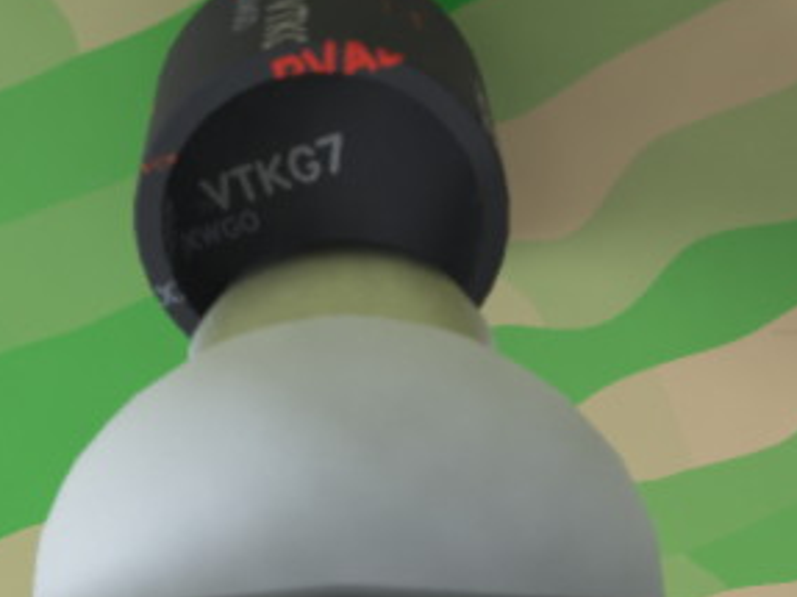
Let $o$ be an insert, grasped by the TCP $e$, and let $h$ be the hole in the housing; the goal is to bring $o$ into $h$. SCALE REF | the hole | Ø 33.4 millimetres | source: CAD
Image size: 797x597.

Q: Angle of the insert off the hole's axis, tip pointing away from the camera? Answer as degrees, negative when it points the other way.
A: -20
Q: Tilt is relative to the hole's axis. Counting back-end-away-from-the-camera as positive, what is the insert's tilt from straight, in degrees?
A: 20 degrees
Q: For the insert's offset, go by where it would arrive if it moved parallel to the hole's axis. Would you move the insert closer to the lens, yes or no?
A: Yes
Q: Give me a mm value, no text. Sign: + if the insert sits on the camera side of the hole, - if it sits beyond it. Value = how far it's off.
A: -8
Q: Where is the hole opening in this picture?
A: (322, 233)
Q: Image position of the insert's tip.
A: (341, 325)
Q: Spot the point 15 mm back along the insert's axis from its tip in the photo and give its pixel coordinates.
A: (344, 445)
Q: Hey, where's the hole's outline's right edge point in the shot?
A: (483, 228)
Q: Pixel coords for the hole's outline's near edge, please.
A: (317, 71)
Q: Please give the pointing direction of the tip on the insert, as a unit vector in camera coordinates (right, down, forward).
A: [-0.02, -0.89, 0.45]
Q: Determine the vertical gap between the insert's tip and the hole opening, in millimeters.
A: 5
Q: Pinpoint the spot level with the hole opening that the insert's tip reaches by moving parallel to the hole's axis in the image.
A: (341, 299)
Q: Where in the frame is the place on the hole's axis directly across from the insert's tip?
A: (322, 258)
